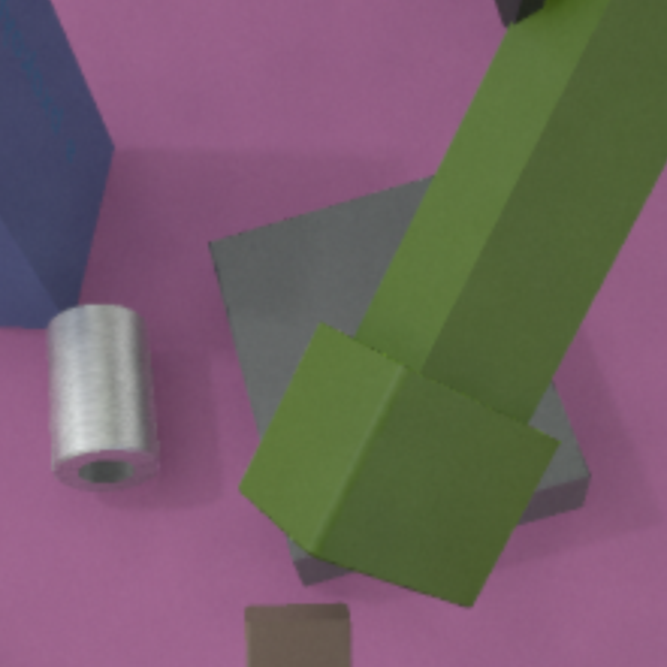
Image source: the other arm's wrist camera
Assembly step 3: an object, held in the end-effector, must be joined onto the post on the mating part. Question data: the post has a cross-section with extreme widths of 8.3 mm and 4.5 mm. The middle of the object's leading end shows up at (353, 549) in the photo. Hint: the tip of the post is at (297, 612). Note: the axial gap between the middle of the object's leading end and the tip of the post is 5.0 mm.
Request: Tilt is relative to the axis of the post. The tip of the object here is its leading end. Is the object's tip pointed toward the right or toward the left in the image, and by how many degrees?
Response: Toward the left, 27.7°

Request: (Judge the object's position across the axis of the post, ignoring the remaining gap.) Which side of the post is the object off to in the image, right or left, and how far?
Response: Right, 4.6 mm

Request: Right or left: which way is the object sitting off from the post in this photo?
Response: right

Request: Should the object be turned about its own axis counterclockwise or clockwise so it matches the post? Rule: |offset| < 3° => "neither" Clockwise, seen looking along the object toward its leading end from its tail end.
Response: Clockwise

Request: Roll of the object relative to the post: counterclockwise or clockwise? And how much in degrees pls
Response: Counterclockwise, 28.3°

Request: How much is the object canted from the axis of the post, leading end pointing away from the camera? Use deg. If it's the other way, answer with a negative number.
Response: -1.4

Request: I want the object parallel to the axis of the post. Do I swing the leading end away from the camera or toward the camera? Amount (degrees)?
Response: Away, 1.4°
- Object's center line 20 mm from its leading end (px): (471, 320)
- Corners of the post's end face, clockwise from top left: (245, 605), (347, 602), (351, 619), (244, 622)
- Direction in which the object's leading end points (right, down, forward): [-0.44, 0.89, 0.15]
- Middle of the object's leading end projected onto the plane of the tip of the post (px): (354, 610)
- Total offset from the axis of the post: 4.6 mm
